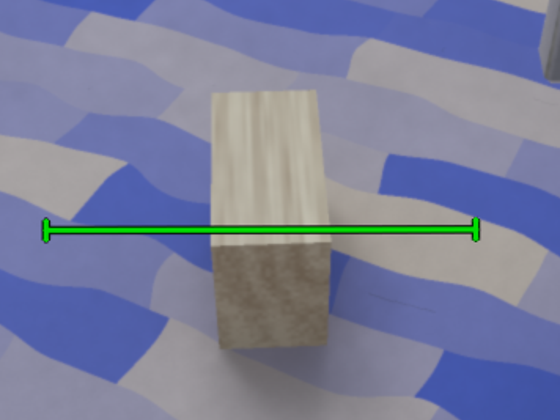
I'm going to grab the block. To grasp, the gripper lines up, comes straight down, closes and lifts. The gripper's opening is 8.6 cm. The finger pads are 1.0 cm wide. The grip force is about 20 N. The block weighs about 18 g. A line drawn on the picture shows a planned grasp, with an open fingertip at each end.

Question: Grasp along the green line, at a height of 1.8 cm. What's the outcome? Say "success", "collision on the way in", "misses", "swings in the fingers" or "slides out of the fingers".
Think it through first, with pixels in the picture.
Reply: Open fingertips: (46, 230) and (475, 229)
Way in: clear.
The fingers overlap it by 1.2 cm from their tips.
Width at the pads: 2.1 cm
Once gripped, the pads press on it head-on.
Weight: about 18 g
Center of mass: (268, 217), 0.7 cm horizontally from the middle of where it's gripped
The pads can hold that.
Answer: success
